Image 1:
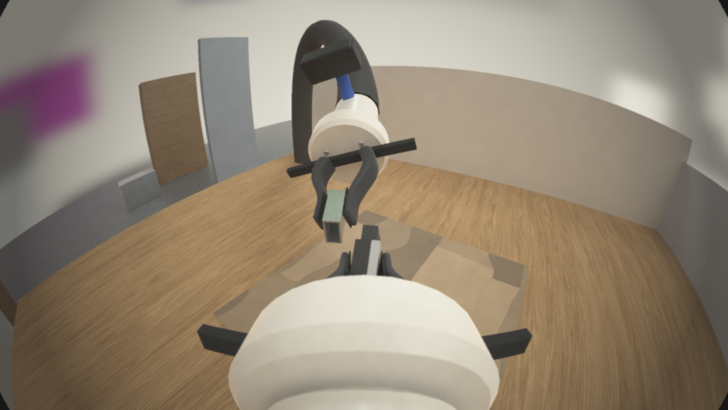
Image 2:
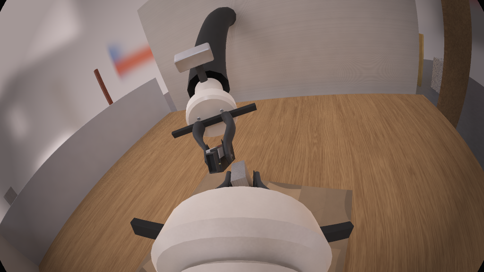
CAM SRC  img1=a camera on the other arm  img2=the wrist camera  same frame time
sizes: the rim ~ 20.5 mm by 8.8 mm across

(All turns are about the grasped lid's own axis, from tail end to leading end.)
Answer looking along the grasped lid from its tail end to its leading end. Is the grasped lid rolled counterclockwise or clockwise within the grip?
counterclockwise

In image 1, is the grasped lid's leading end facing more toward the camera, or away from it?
toward

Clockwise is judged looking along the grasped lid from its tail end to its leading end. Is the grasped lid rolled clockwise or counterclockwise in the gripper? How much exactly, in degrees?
20° counterclockwise
